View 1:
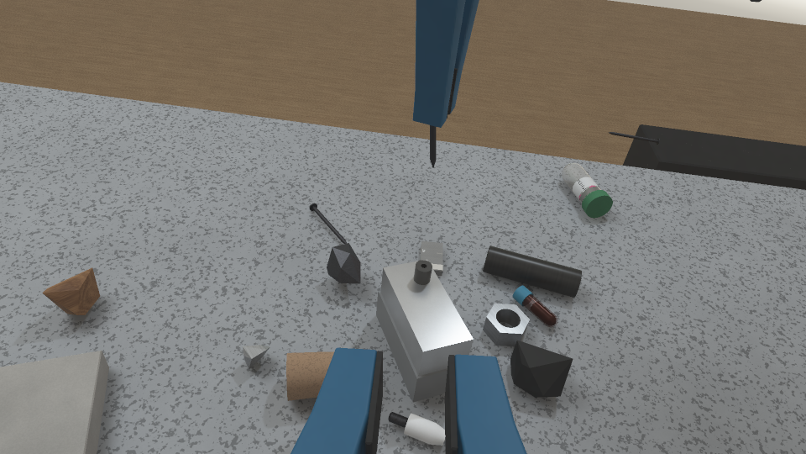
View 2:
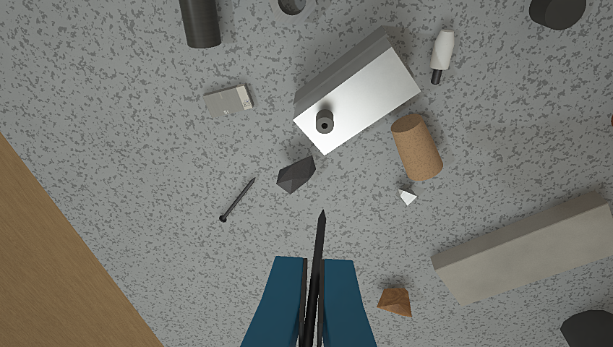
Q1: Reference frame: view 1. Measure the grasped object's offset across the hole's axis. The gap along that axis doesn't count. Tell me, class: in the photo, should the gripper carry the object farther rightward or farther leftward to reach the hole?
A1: It should carry it farther rightward.
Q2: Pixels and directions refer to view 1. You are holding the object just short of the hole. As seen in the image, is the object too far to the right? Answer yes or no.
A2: No
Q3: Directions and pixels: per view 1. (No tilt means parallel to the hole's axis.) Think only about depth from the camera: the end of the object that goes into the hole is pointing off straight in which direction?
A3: Toward the camera
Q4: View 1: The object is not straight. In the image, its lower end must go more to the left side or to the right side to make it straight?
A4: left
